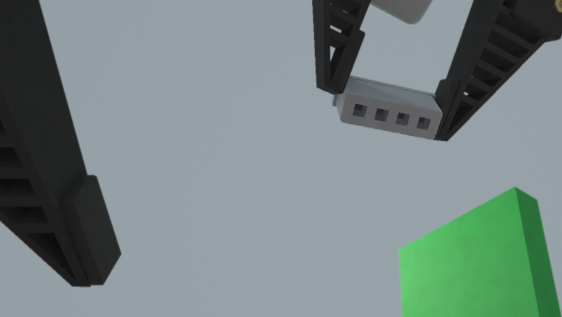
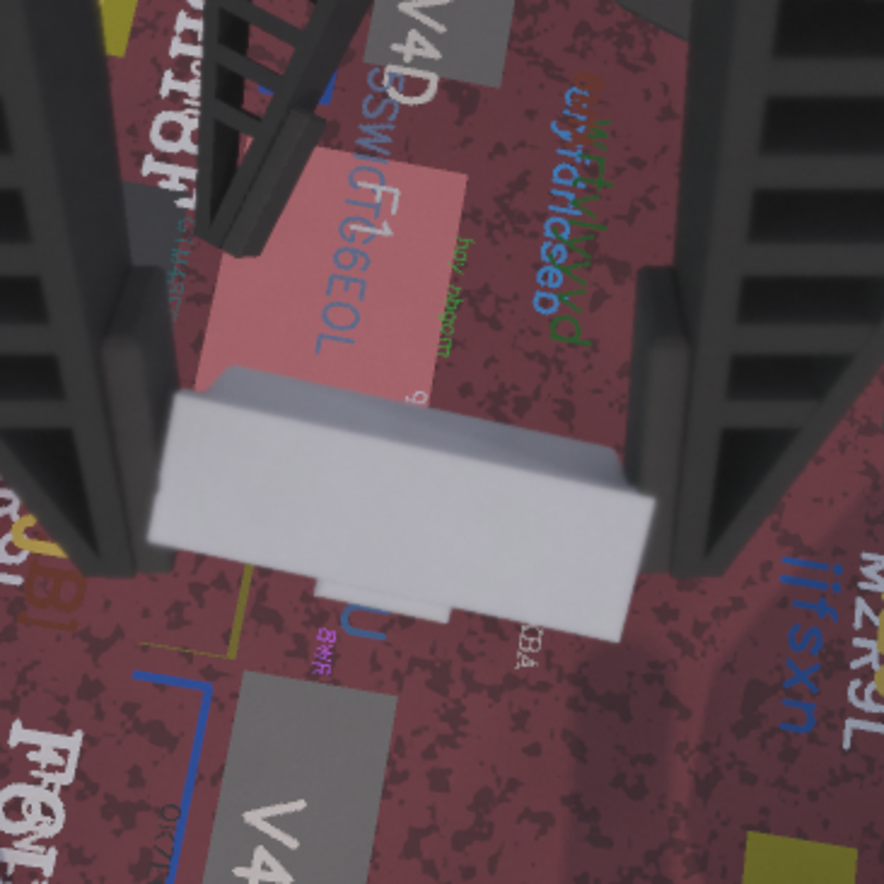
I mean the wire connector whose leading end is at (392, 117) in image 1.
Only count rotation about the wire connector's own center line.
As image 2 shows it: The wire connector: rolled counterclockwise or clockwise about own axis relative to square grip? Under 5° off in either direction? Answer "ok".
Clockwise
